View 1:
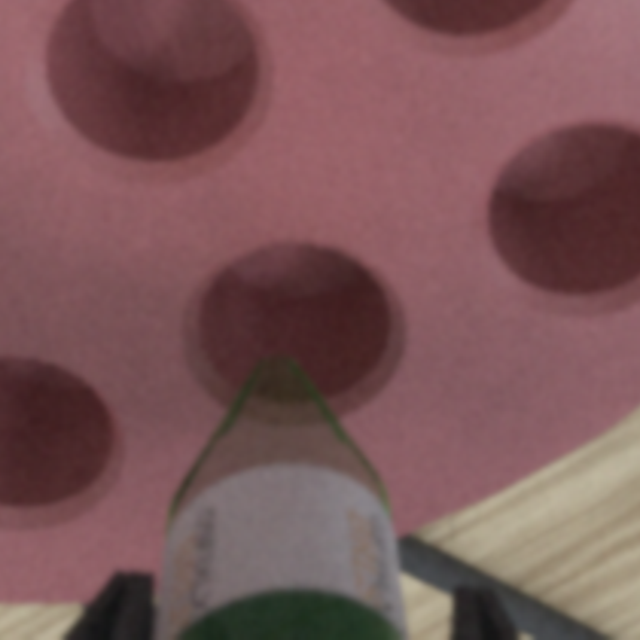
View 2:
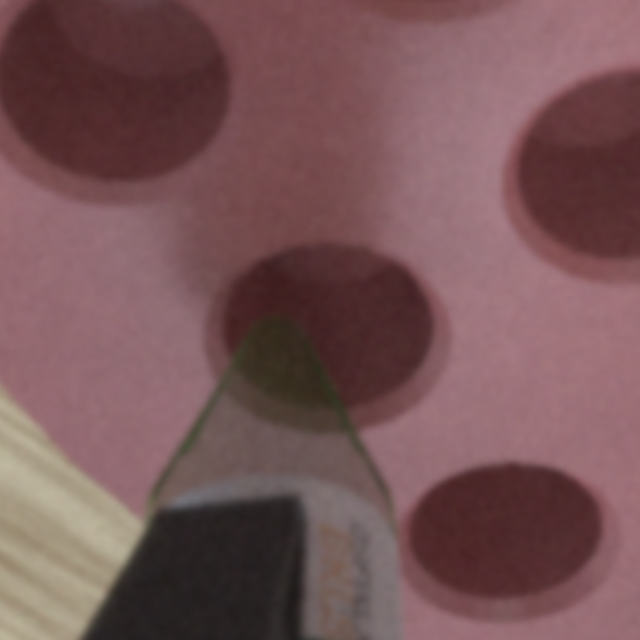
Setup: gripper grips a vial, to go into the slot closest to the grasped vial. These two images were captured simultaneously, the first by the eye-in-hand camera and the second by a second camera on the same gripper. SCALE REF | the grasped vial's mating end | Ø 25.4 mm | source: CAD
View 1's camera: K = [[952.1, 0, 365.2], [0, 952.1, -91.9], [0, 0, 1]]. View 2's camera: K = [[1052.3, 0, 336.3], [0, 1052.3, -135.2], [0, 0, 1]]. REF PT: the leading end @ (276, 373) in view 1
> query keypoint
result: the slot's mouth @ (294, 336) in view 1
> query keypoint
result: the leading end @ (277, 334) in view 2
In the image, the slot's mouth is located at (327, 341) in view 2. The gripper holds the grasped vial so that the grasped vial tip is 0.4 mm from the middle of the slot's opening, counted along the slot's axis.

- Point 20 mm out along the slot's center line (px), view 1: (289, 459)
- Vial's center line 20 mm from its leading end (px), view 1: (278, 499)
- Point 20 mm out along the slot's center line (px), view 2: (325, 489)
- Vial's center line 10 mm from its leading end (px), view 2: (274, 406)
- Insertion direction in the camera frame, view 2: [0.00, -0.35, 0.94]
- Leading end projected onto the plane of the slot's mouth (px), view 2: (277, 332)
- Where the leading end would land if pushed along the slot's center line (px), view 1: (276, 371)
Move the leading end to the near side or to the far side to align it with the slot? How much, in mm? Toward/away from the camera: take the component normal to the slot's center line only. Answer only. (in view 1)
Near side, 5.9 mm
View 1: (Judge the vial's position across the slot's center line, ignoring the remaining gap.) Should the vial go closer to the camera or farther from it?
Closer
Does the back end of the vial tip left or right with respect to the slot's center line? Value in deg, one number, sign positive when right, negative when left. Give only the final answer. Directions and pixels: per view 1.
4
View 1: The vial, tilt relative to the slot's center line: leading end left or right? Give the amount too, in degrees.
Left, 4°
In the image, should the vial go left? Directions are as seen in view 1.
No
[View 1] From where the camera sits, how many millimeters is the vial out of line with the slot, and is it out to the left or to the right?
2.2 mm, to the left
